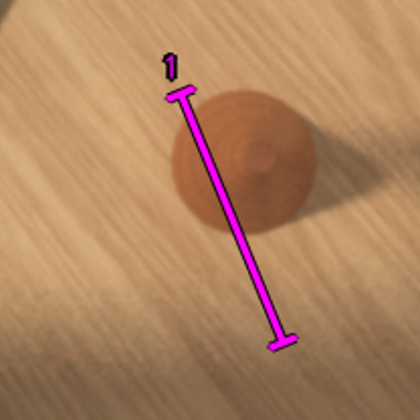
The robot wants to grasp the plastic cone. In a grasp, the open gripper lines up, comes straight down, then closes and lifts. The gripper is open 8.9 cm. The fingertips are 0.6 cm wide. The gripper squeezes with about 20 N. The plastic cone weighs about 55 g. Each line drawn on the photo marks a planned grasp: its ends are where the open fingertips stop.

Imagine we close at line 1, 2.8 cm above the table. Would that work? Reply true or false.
false
